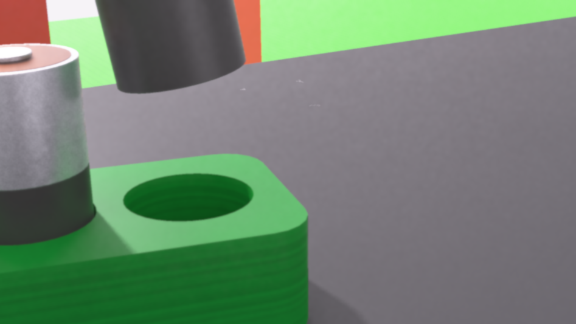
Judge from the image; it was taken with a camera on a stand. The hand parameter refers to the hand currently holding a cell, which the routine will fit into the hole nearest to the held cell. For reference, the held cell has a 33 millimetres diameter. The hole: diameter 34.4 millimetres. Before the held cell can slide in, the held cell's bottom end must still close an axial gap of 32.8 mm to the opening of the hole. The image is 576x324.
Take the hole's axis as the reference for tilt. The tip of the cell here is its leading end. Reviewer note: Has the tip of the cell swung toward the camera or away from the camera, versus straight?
The tip has swung 2° toward the camera.
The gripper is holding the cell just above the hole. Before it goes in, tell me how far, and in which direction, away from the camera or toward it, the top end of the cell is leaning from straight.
2 degrees, away from the camera
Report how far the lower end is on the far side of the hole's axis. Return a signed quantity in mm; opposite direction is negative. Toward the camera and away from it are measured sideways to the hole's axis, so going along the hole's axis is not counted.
0.1
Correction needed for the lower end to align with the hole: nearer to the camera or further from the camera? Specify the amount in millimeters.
nearer, 0.1 mm
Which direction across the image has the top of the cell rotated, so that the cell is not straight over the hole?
Left
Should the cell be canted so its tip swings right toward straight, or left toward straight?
Left
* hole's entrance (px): [188, 195]
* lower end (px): [182, 74]
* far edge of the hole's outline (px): [187, 173]
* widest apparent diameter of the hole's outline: 130 px
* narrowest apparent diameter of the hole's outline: 48 px
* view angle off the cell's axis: 78 deg
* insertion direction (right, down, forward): [0.02, 0.94, 0.35]
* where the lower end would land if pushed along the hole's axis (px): [188, 195]
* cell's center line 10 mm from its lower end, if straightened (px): [179, 34]
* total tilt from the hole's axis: 10 deg
